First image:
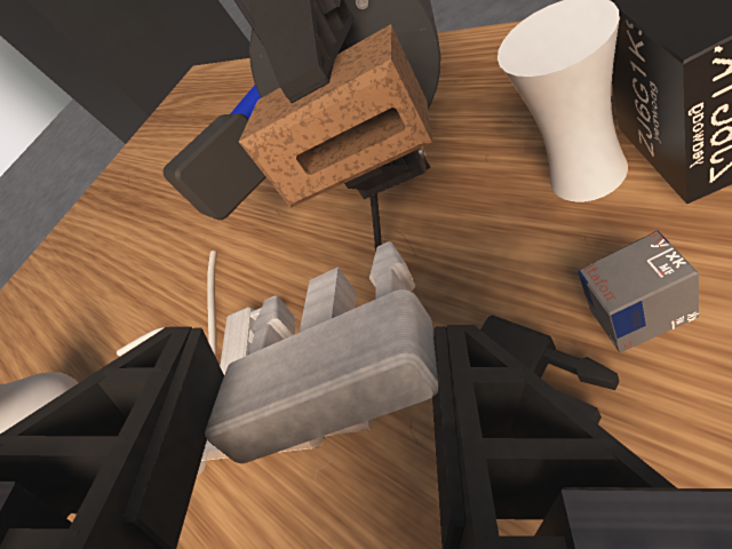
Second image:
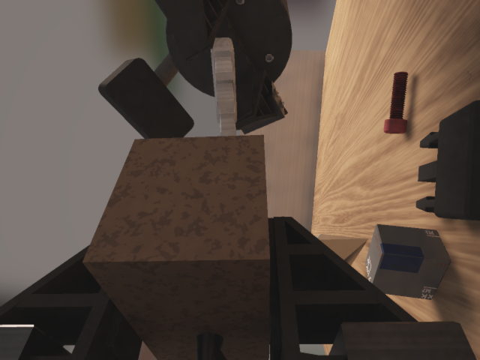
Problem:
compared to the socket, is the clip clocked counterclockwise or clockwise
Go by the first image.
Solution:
counterclockwise

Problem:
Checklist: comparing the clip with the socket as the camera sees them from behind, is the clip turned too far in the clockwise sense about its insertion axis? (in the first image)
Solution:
No

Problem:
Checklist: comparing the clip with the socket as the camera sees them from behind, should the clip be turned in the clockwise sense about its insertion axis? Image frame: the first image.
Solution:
Yes

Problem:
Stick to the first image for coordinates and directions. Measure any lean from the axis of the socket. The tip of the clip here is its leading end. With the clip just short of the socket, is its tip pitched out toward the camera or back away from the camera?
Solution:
Back away from the camera

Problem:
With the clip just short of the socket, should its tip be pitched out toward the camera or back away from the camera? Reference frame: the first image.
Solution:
Out toward the camera

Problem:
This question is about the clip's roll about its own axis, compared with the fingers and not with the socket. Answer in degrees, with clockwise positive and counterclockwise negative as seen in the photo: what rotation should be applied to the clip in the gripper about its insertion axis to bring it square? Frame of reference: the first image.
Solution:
+28°

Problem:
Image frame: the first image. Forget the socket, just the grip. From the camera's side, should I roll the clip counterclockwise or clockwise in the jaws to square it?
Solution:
clockwise

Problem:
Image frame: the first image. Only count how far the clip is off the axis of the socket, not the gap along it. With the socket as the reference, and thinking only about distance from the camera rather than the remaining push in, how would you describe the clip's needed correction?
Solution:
Further from the camera

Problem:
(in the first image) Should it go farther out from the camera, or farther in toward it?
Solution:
Farther out from the camera, 2.1 mm.

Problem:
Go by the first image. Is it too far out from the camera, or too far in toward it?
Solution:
Too far in toward the camera, 2.1 mm.
